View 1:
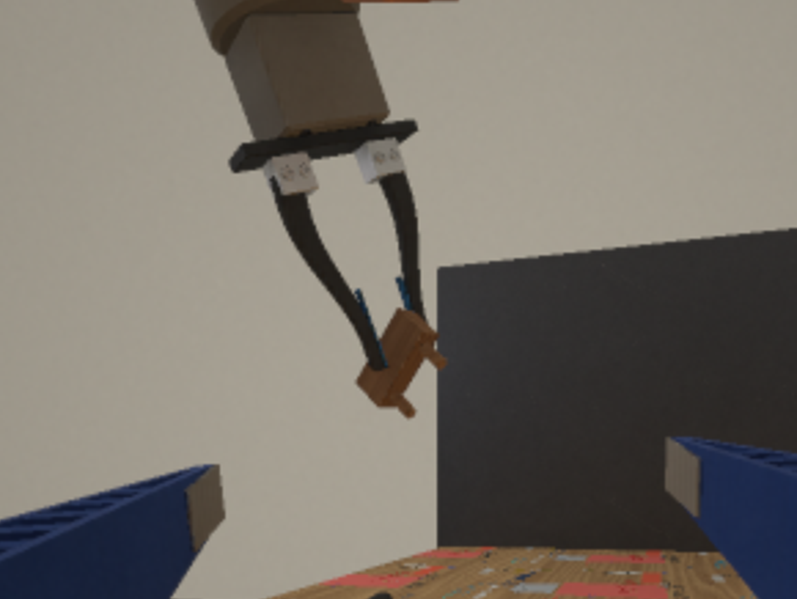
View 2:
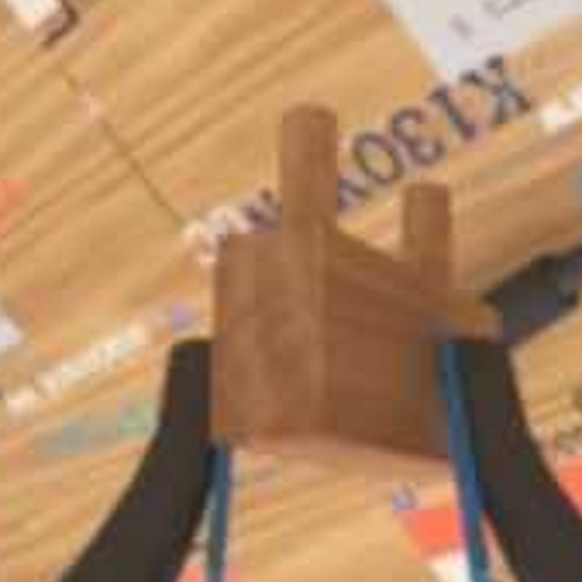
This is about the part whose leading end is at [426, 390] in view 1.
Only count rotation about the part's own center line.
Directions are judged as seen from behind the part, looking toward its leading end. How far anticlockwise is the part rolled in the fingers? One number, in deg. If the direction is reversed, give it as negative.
29.9
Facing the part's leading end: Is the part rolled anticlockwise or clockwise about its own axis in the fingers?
Clockwise
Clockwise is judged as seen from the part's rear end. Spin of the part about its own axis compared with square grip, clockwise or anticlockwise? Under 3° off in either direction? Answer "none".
Anticlockwise
